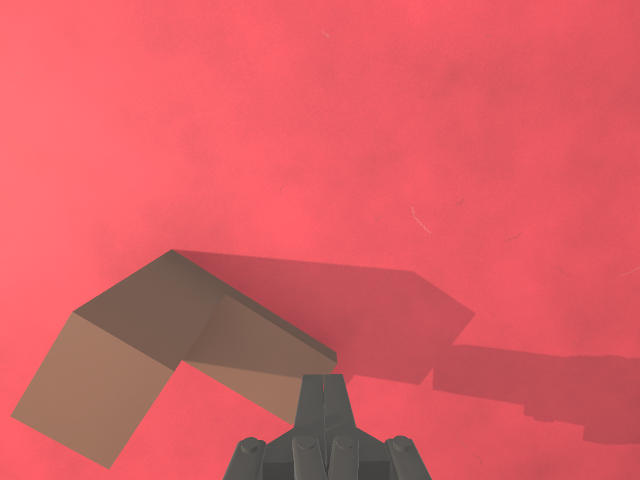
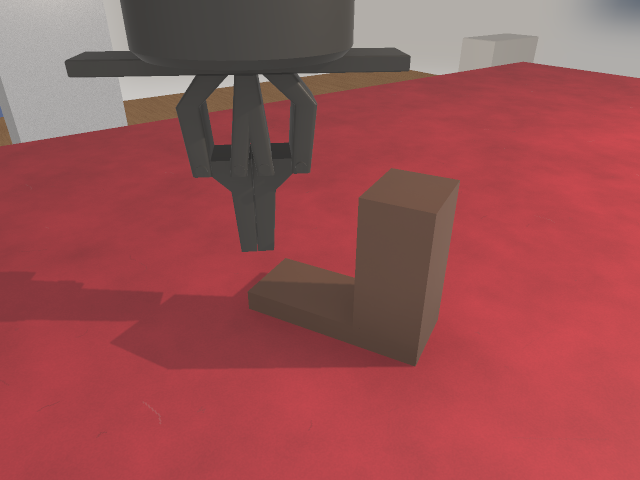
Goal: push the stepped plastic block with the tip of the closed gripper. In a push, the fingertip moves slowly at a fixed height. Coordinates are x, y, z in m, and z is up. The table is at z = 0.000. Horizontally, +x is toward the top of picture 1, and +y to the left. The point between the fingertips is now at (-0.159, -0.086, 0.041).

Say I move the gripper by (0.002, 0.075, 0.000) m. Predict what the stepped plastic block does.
It slides, and turns clockwise by about 35° (seen from above).

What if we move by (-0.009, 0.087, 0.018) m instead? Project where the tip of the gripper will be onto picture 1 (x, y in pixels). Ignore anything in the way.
(59, 460)

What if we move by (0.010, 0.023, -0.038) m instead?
(270, 332)

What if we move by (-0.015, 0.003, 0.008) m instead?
(315, 451)

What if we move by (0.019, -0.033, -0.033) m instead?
(395, 317)

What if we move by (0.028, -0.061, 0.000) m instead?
(493, 328)

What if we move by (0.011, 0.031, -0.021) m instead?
(247, 347)

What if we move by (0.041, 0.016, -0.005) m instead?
(279, 290)
